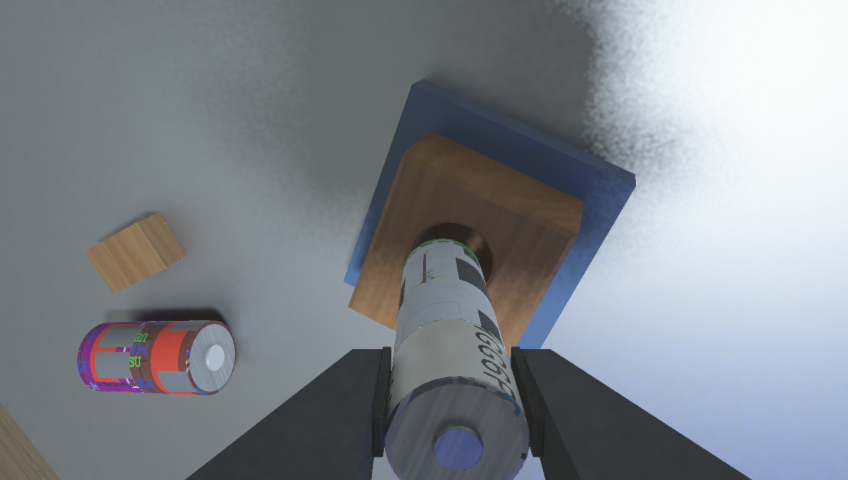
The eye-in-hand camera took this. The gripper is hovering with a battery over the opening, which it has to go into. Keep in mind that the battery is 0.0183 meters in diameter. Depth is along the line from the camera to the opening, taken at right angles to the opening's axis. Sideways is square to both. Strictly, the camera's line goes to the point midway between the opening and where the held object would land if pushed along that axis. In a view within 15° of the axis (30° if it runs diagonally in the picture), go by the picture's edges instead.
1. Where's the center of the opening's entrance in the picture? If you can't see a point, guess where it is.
x=452, y=261
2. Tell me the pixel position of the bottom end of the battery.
x=441, y=276
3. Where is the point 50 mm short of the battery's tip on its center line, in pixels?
x=451, y=383
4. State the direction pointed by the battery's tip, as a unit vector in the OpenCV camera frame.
[0.00, -0.26, 0.96]
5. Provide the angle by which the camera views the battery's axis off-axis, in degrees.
19°
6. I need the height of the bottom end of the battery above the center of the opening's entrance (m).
0.0059 m
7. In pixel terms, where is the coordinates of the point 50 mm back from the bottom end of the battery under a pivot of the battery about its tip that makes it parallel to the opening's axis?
x=356, y=414
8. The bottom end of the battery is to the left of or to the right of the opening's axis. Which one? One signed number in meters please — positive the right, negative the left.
-0.0003
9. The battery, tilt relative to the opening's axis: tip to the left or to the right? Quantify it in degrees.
left, 11°
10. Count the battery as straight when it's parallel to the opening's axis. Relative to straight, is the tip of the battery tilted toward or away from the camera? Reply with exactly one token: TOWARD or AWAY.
AWAY
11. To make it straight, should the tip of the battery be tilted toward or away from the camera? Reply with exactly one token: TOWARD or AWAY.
TOWARD
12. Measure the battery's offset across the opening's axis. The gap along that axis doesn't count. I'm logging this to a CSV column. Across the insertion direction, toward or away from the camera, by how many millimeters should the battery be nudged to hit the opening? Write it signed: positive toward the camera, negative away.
1.5
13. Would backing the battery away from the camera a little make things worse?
Yes
